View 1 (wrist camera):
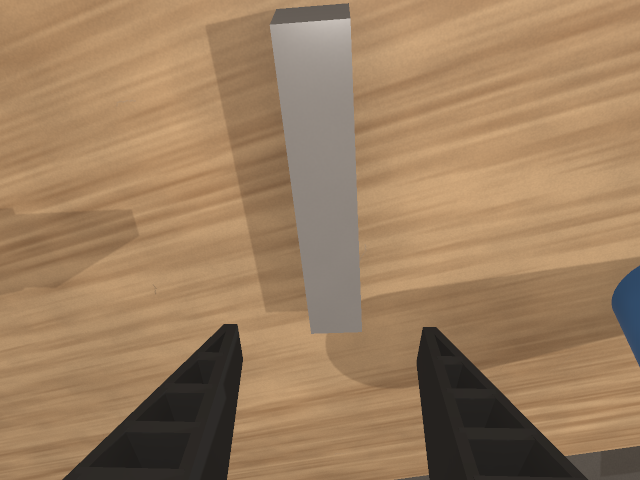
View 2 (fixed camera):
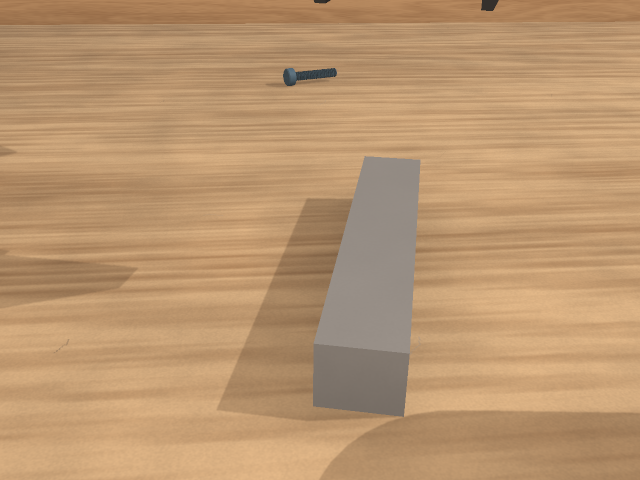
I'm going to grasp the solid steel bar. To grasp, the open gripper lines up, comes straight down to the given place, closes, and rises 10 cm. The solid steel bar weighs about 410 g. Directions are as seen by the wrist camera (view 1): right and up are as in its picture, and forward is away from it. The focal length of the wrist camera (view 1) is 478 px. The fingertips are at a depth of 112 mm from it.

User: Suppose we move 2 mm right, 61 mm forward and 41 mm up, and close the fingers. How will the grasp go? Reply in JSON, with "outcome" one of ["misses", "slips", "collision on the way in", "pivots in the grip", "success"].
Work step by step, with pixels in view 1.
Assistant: Open fingertips: [272, 192] and [388, 193]
Their height above the table: 11 mm
Way in: clear.
The fingers overlap it by 7 mm from their tips.
Width at the pads: 22 mm
Once gripped, the pads press on it head-on.
Weight: about 410 g
Center of mass: [326, 198], 3 mm horizontally from the middle of where it's gripped
The pads can hold that.
Answer: {"outcome": "success"}

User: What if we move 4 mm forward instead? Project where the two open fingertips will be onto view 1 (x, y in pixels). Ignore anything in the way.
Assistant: [243, 338] and [415, 341]

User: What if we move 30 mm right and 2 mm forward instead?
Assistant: [366, 340] and [544, 343]

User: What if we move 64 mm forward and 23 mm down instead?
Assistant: [269, 366] and [383, 368]

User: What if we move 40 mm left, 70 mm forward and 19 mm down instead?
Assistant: [166, 352] and [276, 354]

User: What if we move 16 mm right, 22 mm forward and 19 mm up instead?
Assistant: [310, 259] and [460, 261]

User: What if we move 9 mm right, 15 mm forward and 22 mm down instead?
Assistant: [283, 413] and [442, 416]

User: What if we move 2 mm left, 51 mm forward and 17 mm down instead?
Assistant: [258, 358] and [381, 360]

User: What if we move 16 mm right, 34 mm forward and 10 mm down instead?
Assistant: [310, 350] and [448, 353]
